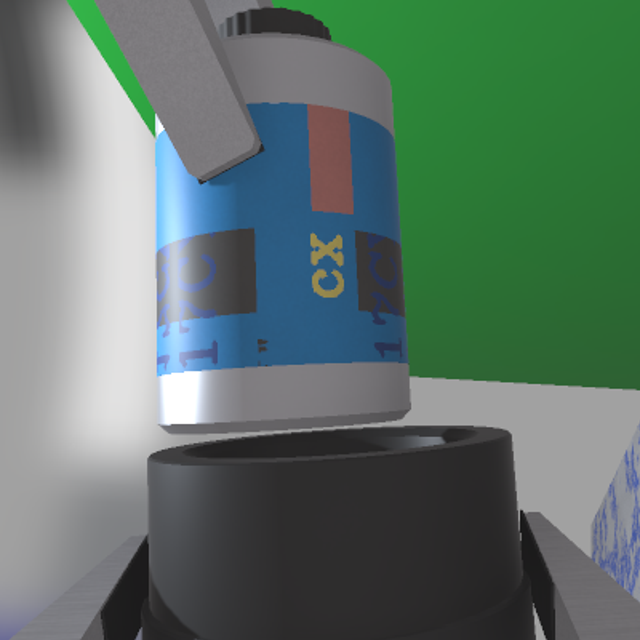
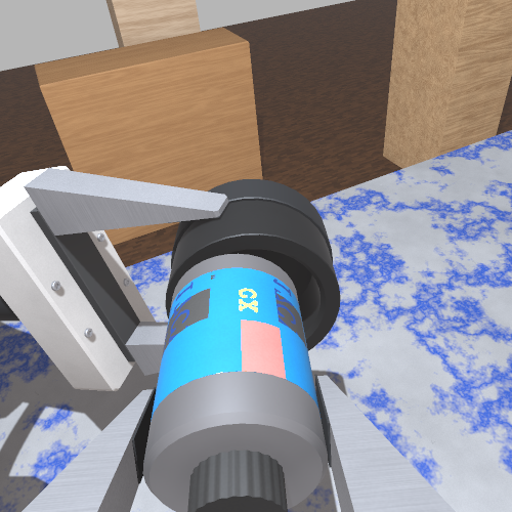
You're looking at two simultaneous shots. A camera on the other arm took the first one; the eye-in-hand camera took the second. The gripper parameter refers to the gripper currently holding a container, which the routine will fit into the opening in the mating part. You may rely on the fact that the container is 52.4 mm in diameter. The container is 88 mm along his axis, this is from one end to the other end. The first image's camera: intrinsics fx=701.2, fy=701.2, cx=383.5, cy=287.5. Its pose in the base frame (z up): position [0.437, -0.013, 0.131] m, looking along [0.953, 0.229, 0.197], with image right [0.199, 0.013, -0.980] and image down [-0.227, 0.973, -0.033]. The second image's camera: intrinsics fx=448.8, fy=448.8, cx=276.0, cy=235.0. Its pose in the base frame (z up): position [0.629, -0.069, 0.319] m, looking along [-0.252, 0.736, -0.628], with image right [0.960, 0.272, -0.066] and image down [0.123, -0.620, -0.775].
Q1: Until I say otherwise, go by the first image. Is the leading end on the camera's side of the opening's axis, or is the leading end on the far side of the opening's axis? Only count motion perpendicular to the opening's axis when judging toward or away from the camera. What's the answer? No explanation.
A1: camera's side

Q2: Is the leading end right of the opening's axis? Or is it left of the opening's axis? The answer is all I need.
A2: left

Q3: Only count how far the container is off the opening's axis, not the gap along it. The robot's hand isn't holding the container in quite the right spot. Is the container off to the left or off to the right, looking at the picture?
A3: It's off to the left.

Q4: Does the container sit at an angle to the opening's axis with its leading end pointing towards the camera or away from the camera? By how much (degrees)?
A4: towards, 1 deg

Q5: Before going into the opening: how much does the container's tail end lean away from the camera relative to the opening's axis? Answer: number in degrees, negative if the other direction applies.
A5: 1

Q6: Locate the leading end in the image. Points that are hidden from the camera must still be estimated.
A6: (287, 425)

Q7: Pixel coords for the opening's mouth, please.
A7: (333, 440)

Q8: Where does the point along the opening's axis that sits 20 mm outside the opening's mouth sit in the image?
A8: (328, 348)

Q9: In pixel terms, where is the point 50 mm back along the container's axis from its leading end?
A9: (279, 196)

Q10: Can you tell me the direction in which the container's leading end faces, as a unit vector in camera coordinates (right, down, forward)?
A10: [0.06, 0.99, -0.15]

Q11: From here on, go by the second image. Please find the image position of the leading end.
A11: (235, 302)

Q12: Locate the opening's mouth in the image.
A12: (254, 307)

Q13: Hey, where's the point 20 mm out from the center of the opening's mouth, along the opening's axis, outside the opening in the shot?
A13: (255, 341)

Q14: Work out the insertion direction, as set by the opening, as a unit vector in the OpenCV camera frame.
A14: [-0.06, -0.53, 0.85]

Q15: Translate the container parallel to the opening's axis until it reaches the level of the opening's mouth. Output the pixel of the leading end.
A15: (235, 295)

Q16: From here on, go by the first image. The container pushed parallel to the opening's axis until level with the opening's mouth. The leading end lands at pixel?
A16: (288, 445)
